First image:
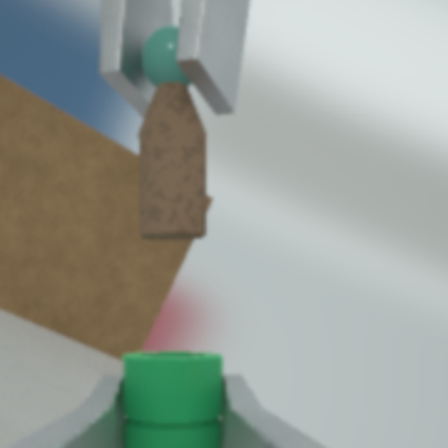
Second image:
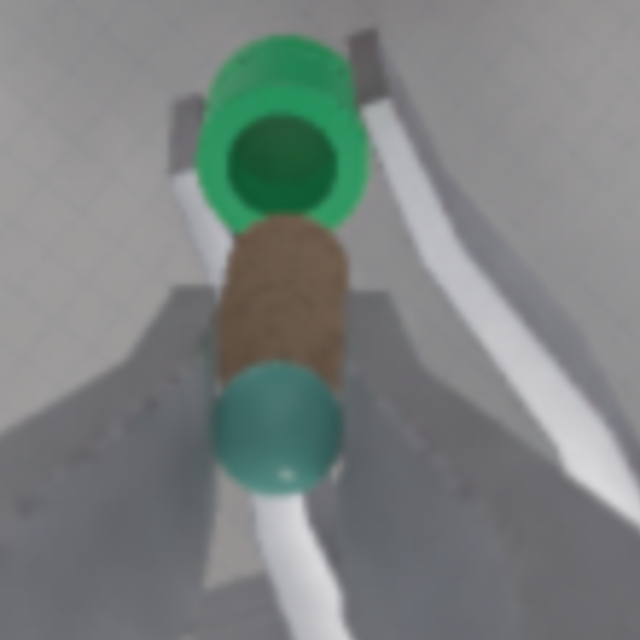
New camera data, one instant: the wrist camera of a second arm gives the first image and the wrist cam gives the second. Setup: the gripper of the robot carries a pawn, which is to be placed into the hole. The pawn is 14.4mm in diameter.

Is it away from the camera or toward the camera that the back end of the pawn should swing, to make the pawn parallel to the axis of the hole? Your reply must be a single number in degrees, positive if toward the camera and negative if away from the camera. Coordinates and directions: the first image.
0.0
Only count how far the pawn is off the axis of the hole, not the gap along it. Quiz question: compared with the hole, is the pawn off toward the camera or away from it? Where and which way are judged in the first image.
Toward it
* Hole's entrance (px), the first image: x=172, y=354
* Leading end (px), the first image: x=172, y=237
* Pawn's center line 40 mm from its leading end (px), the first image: x=171, y=45
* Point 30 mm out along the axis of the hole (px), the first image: x=172, y=219
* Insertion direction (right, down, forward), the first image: [0.00, 1.00, 0.10]
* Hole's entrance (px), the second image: x=282, y=167
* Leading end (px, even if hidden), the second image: x=287, y=269
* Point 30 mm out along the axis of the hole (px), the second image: x=274, y=260
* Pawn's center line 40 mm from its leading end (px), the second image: x=276, y=445
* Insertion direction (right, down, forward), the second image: [0.02, -0.42, 0.91]
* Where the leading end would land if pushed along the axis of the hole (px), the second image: x=292, y=189
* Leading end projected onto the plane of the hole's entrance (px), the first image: x=173, y=355
